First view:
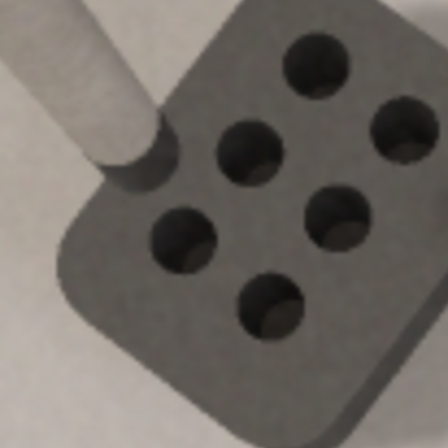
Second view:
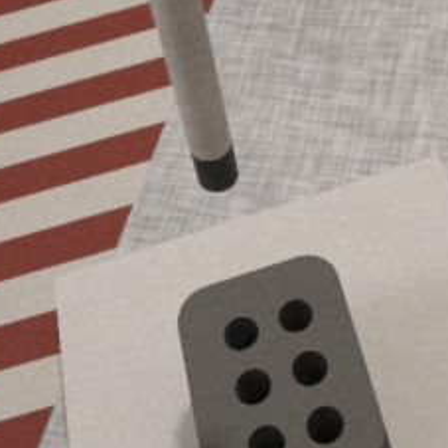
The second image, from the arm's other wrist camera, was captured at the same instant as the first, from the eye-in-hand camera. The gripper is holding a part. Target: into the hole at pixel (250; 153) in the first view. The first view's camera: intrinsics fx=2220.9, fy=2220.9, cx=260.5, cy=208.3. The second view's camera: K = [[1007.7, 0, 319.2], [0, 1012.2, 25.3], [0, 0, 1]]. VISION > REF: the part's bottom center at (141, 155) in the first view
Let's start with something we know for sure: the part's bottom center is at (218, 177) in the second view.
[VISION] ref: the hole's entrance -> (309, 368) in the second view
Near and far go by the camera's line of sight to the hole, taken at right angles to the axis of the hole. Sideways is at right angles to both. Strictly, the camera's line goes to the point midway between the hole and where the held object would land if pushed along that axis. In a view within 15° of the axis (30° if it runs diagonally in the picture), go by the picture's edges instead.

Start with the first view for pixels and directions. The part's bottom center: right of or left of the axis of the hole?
Left
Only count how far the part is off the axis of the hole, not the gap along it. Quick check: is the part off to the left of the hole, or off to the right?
It's off to the left.
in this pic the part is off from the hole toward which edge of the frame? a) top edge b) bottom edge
b
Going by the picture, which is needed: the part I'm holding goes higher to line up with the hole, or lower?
higher
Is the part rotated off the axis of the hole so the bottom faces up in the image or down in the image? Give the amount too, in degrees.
5° down
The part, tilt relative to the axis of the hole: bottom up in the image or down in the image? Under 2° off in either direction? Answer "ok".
Down
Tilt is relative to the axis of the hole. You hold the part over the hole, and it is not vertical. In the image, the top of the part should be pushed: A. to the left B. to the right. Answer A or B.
B
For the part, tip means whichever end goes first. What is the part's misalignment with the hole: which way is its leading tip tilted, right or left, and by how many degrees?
Right, 3 degrees
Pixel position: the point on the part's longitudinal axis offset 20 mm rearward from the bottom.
(97, 100)
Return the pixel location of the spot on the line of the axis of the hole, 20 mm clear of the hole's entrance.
(233, 125)
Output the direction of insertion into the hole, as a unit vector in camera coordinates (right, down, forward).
[0.09, 0.14, 0.98]
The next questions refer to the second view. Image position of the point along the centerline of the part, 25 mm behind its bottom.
(200, 102)
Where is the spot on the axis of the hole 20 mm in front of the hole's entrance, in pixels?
(295, 332)
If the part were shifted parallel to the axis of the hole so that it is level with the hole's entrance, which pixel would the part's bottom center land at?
(281, 329)
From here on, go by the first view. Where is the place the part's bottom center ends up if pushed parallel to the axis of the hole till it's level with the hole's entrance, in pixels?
(220, 245)
